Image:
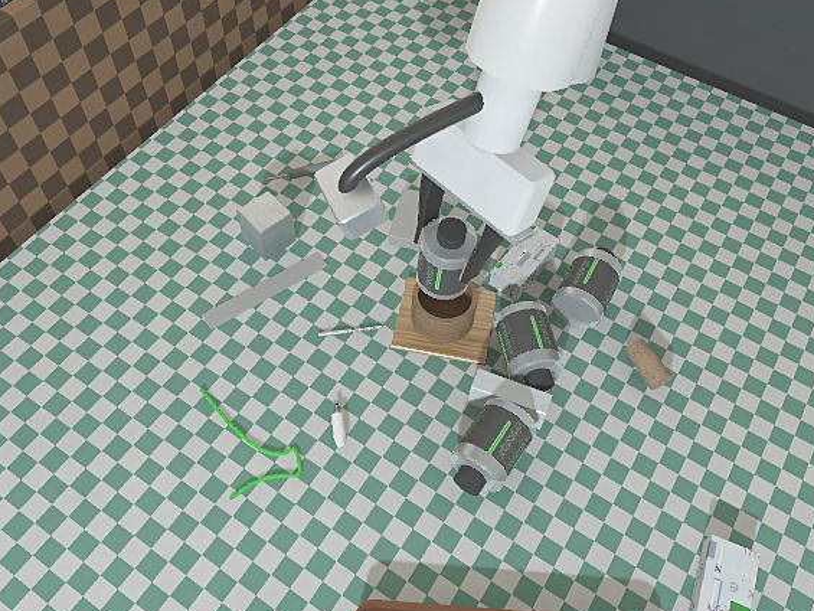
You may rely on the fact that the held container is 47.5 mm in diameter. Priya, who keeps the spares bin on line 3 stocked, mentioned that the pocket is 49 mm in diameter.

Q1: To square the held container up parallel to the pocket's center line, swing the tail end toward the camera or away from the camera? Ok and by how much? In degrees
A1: away, 1.7°
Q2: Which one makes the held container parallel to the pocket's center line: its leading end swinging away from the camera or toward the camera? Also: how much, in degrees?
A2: toward, 1.7°
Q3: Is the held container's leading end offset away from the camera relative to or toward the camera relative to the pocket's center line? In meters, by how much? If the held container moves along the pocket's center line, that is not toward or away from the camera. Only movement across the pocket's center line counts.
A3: away, 0.0099 m
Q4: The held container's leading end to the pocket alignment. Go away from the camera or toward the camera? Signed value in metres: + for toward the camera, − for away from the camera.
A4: 0.0099
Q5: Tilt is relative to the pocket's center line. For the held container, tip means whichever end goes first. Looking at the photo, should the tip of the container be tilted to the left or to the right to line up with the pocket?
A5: To the right.
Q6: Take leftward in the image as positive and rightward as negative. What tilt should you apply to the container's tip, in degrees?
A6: -2.2°
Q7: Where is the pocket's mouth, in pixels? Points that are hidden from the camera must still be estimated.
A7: (445, 295)
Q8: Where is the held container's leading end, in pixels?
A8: (442, 278)
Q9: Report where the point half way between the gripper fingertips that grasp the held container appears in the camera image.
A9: (445, 258)
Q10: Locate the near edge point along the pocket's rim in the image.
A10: (442, 318)
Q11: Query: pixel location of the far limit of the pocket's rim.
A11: (448, 273)
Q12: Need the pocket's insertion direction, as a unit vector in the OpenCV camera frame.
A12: [-0.03, 0.56, 0.83]
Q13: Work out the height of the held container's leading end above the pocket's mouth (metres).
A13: 0.0119 m
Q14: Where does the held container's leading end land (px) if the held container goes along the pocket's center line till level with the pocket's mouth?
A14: (441, 285)
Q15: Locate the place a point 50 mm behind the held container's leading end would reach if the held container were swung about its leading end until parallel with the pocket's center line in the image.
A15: (446, 244)
